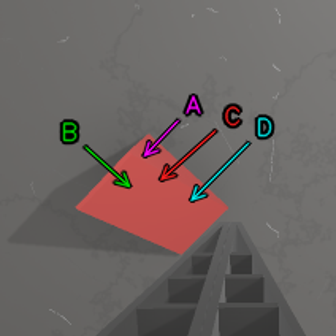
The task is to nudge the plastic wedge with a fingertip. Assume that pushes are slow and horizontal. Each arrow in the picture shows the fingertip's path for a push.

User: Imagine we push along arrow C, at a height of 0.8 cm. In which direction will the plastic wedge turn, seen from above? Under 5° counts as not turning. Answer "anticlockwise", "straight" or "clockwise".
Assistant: straight
